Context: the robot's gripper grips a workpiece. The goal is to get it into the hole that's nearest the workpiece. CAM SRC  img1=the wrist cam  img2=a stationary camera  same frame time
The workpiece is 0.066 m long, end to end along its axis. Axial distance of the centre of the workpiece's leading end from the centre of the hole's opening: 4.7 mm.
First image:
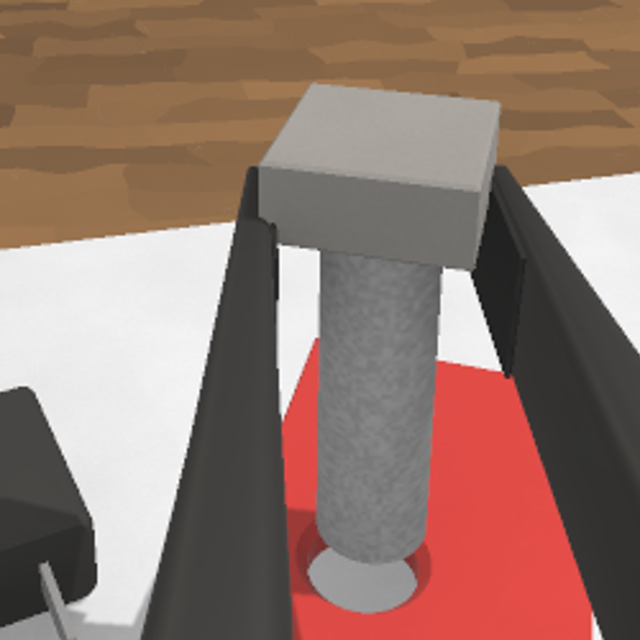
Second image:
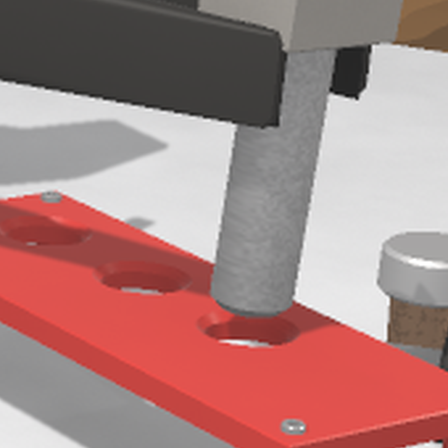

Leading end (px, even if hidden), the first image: (370, 532)
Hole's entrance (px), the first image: (363, 557)
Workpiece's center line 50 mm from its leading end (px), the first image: (381, 241)
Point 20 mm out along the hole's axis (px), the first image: (369, 455)
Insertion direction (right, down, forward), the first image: [0.01, 0.90, 0.43]
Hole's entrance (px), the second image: (247, 328)
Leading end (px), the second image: (249, 306)
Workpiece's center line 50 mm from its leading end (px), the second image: (291, 56)
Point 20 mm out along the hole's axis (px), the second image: (259, 230)
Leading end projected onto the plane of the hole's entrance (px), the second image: (247, 329)
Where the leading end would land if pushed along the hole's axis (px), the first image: (369, 555)
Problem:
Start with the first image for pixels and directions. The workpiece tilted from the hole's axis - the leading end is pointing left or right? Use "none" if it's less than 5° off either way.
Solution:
none
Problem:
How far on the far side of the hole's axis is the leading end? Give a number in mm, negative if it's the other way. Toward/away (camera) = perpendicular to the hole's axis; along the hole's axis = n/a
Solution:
+1
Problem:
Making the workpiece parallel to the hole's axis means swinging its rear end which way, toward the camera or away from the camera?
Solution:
Toward
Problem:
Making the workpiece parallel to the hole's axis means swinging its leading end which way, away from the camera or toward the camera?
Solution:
Away
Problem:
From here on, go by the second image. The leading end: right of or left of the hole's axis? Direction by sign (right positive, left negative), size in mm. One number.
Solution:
0
